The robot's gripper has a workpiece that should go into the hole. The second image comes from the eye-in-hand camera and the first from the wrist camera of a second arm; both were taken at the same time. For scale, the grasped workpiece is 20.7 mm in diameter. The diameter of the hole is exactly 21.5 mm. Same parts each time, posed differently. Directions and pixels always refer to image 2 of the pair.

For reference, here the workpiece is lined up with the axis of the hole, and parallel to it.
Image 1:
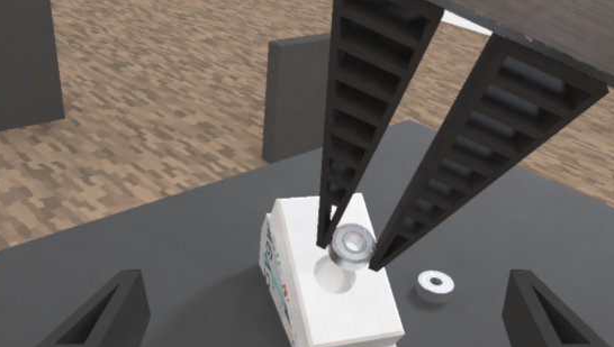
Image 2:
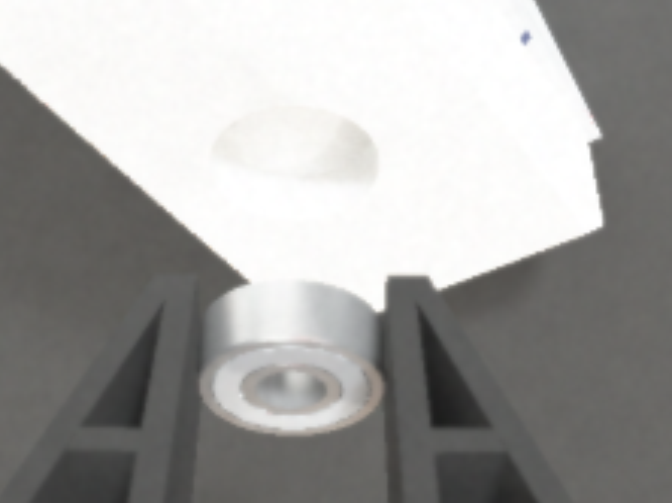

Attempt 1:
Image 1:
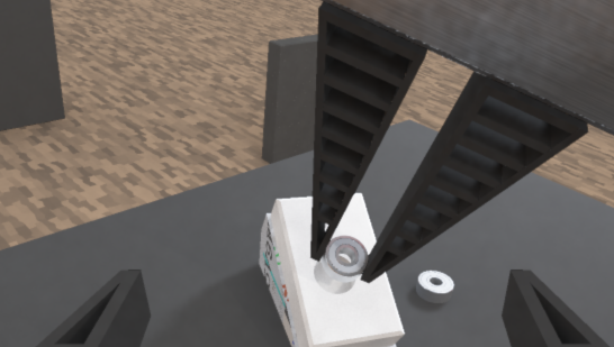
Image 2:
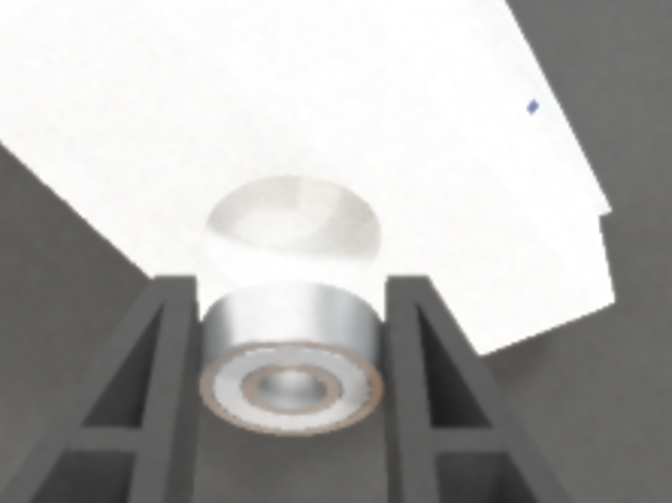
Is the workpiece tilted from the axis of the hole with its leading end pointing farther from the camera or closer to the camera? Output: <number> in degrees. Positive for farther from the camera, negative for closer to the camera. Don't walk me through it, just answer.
-4
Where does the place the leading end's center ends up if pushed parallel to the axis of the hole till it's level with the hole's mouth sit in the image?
(293, 239)
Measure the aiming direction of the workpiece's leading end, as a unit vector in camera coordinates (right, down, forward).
[0.00, -0.74, 0.67]
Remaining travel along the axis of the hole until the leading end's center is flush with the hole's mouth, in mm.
14 mm

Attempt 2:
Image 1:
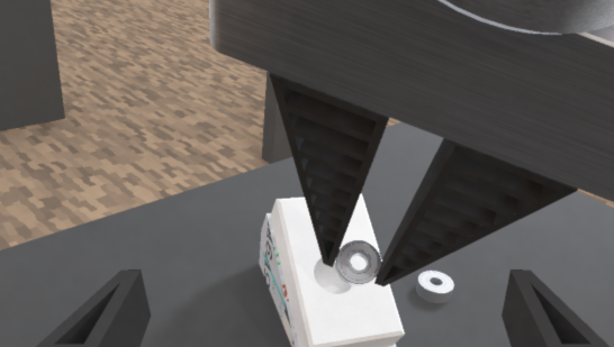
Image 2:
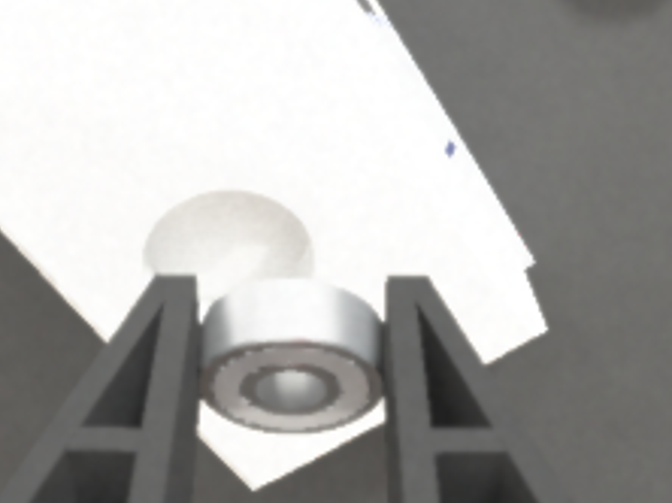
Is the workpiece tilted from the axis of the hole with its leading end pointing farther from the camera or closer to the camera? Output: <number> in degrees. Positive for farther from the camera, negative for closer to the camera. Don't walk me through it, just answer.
-19
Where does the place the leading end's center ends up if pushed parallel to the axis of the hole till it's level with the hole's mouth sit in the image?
(283, 257)
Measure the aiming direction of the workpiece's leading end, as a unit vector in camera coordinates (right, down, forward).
[0.00, -0.74, 0.67]
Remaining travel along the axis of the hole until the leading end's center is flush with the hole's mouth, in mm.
16 mm

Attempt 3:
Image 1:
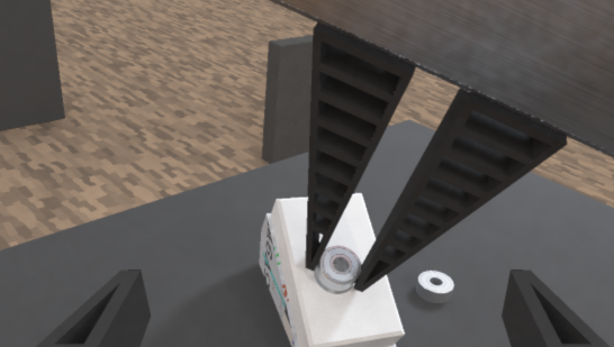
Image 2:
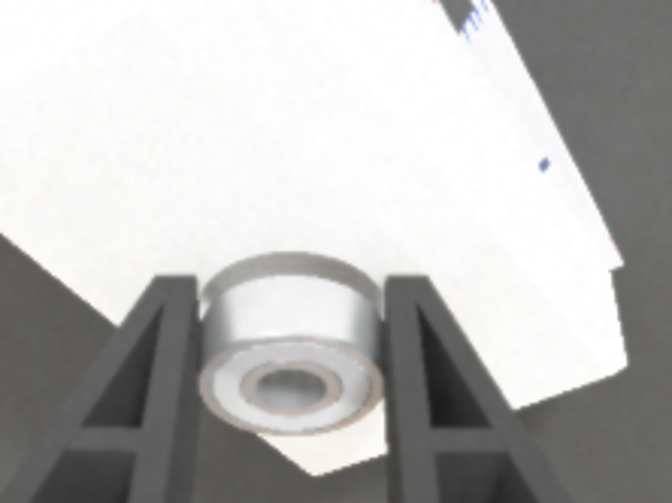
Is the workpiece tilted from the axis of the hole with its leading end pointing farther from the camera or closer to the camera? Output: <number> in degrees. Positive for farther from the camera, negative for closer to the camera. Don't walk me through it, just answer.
0
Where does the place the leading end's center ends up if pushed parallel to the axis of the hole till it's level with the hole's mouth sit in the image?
(292, 311)
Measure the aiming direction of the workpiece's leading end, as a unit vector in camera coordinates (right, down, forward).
[-0.01, -0.72, 0.70]
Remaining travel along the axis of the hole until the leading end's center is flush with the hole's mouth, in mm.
3 mm
